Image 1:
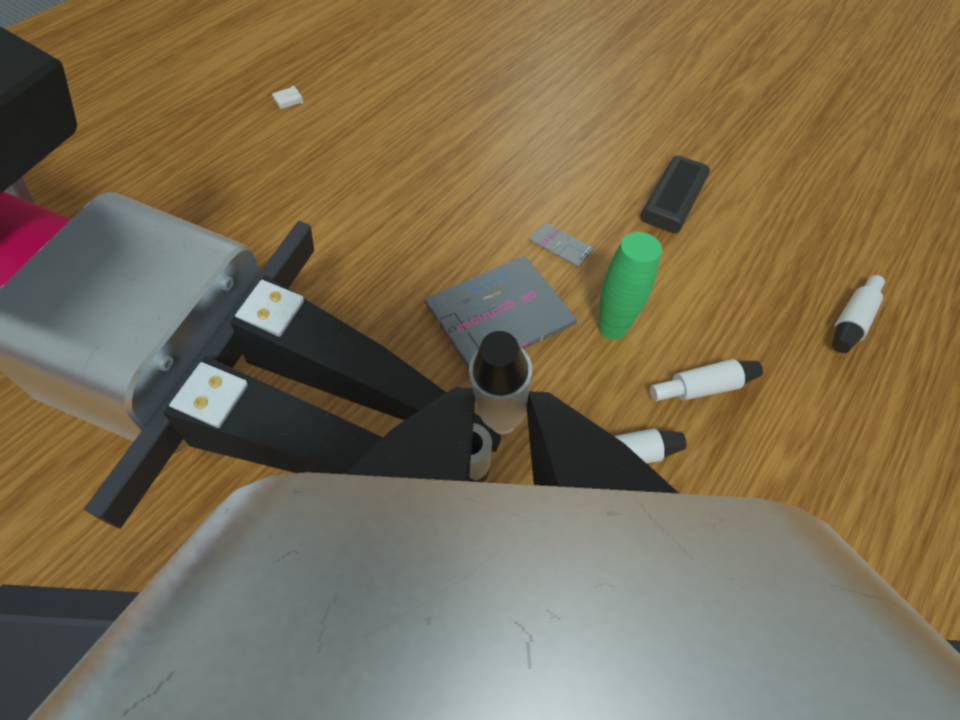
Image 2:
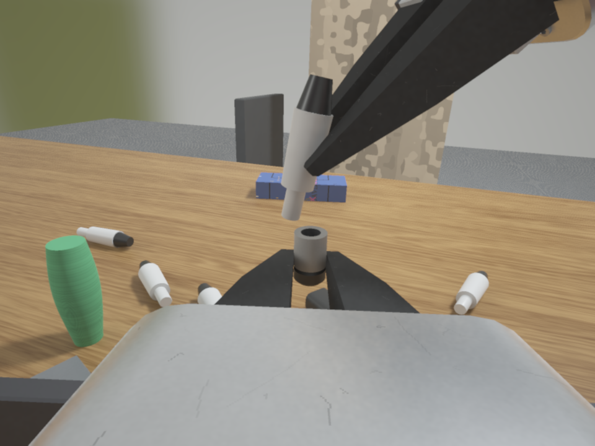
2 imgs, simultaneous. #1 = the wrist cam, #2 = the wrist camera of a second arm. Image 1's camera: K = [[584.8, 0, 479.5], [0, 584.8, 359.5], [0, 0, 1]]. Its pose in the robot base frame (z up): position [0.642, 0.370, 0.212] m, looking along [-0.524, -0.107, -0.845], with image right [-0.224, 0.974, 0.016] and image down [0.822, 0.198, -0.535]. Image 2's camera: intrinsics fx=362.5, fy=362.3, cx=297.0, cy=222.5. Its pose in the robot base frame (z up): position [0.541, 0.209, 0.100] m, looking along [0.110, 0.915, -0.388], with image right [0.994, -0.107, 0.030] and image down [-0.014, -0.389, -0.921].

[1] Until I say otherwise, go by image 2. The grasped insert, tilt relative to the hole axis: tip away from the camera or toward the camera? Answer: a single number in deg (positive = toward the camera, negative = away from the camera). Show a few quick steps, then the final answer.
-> If it were straight, the grasped insert would be seen about 68° from end-on
It's seen about 68° from end-on
Its rear end leans 68 - 68 = 0°
So: 0
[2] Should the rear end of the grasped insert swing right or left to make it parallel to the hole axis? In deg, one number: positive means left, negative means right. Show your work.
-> Tip at [290, 216]
50 mm back along its center line: [315, 103]
If it were straight, that would be at [291, 100]
The difference has a component of 24.1 px right
At about 2.51 px/mm, that's 24.1 / 2.51 = 9.6 mm
Its rear end leans asin(9.6 / 50) = 11° that way, so its tip points left
So: 11
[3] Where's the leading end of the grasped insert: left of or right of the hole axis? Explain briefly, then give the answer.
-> Tip at [290, 216], hole at [310, 232]
Gap along the axis ≈ 3.8 mm
Pushed straight in, it lands at [290, 224]
Its miss has a component of 20.6 px left
Scale that way ≈ 2.24 px/mm
Offset = 20.6 / 2.24 = 9.2 mm
So: Left
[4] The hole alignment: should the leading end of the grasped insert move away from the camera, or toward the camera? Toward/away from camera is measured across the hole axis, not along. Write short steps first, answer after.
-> Image 2: tip at [290, 216], hole at [310, 232]
Image 1: tip at [503, 422], hole at [469, 442]
Let g be the gap along the axis, d the offset away from image 2's camera, and s the offset to the right in image 2
s ≈ -9.2 mm
In image 2 it looks 6.7 mm out along the axis: 0.91 g + 0.41 d + 0.01 s = 6.7
In image 1 it looks 10.8 mm across the axis (right is positive): 0.94 d - 0.33 s = 10.8
Solving: g = 3.7 mm, d = 8.3 mm
So: Toward
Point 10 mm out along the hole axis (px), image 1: [470, 429]
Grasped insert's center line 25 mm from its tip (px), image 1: [501, 397]
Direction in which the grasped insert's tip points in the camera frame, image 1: [0.05, 0.39, 0.92]
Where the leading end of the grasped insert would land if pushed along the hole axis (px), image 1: [502, 427]
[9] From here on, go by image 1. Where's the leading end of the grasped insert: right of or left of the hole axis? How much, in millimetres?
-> 10.4 mm right
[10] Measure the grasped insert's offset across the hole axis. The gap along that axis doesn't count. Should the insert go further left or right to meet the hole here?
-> left
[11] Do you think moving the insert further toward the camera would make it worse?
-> No
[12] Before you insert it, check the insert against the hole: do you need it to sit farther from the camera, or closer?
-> Closer
